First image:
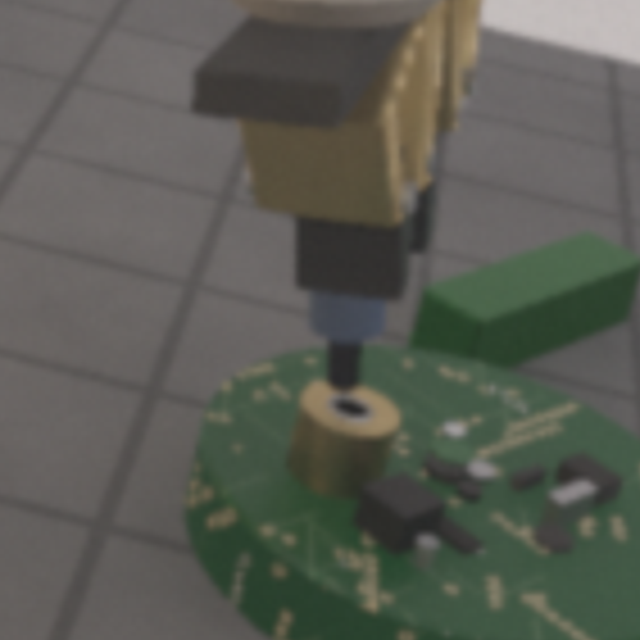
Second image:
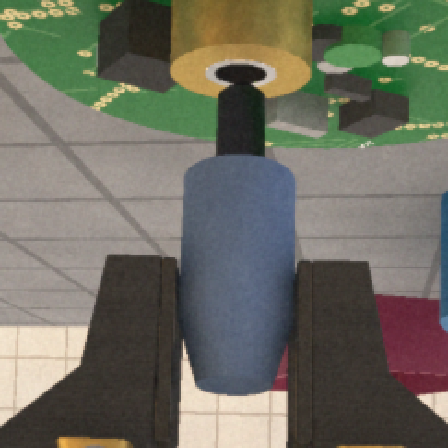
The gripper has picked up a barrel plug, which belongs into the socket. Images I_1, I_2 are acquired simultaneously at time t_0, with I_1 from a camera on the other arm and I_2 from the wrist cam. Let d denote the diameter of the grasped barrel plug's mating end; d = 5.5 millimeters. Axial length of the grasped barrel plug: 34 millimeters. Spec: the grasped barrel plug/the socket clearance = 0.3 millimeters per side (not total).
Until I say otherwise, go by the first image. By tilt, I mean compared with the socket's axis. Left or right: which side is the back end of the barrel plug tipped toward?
Left

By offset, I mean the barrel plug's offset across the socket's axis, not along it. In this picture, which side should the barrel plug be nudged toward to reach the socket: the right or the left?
It should be nudged toward the right.
